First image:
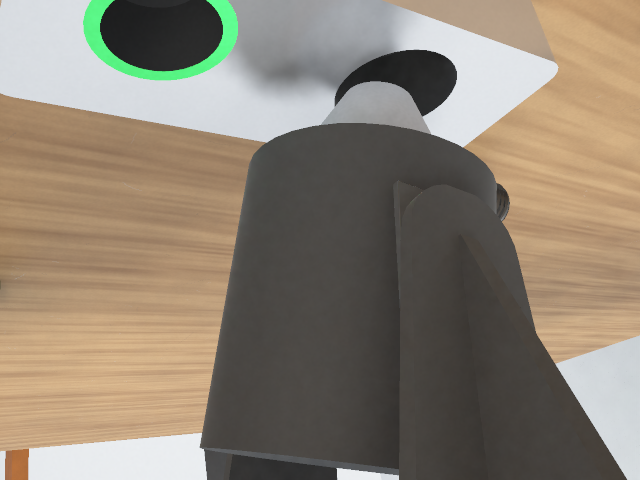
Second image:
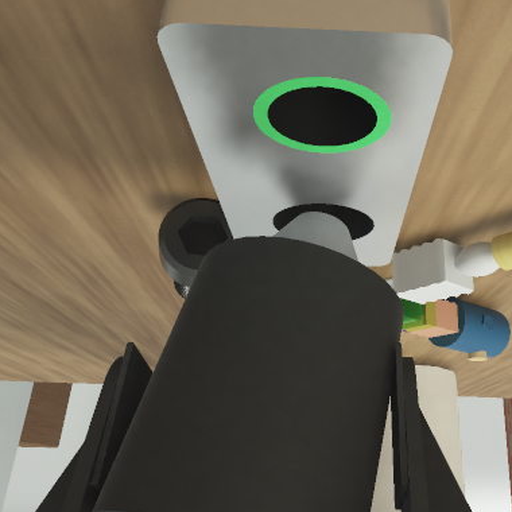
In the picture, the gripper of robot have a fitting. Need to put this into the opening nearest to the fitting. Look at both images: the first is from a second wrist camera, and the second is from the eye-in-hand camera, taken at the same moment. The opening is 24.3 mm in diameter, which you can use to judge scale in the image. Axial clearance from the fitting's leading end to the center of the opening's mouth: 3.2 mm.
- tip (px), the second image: [321, 229]
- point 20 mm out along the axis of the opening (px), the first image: [420, 181]
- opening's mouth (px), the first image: [395, 92]
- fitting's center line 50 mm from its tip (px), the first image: [352, 366]
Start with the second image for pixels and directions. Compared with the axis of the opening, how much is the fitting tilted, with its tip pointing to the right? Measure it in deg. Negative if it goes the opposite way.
11
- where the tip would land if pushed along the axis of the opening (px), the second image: [322, 216]
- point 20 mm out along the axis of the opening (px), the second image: [319, 307]
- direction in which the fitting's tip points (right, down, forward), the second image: [0.20, -0.76, 0.62]
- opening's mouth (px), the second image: [323, 224]
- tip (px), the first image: [378, 101]
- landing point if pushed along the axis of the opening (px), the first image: [374, 88]
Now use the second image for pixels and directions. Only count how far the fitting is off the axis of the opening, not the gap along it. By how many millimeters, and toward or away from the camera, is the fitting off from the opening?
5 mm toward the camera.
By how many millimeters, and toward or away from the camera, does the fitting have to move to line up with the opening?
5 mm away from the camera.
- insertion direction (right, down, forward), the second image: [0.02, -0.90, 0.44]
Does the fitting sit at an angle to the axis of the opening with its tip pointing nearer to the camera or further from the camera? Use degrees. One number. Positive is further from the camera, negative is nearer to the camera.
13
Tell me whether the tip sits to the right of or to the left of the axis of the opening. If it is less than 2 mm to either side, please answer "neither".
neither
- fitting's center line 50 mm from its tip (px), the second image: [254, 455]
